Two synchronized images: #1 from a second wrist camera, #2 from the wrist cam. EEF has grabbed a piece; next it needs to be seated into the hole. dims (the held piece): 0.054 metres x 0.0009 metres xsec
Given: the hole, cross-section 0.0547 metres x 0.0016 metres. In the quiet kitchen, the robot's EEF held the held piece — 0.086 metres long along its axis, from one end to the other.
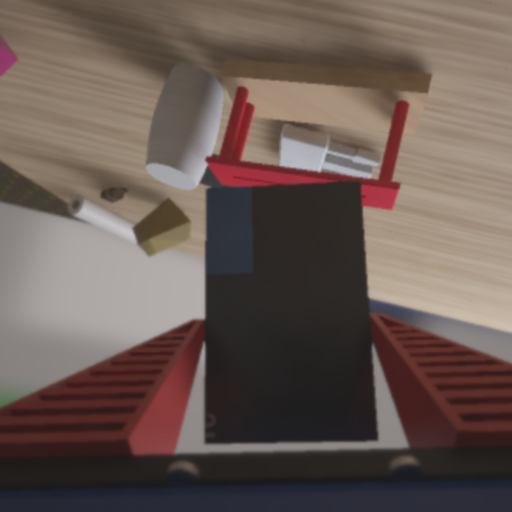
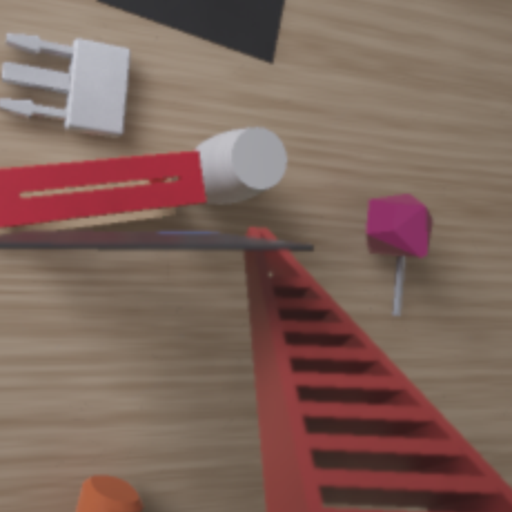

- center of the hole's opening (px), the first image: (296, 186)
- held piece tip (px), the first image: (282, 184)
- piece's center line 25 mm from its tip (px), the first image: (284, 253)
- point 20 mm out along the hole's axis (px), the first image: (284, 234)
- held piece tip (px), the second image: (119, 232)
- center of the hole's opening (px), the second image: (104, 186)
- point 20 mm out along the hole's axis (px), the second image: (120, 177)
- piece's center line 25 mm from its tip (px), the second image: (119, 234)
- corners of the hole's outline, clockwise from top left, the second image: (22, 192), (178, 175), (179, 180), (23, 197)
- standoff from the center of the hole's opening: 7.4 mm
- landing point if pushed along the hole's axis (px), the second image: (113, 233)
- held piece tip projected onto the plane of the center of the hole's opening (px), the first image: (287, 164)
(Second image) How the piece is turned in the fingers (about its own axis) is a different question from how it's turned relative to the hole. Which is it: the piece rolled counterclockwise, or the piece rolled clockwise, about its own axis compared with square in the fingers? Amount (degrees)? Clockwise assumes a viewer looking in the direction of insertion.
2° counterclockwise
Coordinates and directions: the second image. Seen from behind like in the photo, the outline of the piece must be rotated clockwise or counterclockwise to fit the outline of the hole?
counterclockwise
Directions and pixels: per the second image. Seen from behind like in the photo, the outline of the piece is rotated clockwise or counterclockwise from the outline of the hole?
clockwise
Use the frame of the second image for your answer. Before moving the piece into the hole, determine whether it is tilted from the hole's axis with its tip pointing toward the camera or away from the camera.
away
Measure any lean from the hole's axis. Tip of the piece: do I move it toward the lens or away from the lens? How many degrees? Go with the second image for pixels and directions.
Toward the lens, 16°
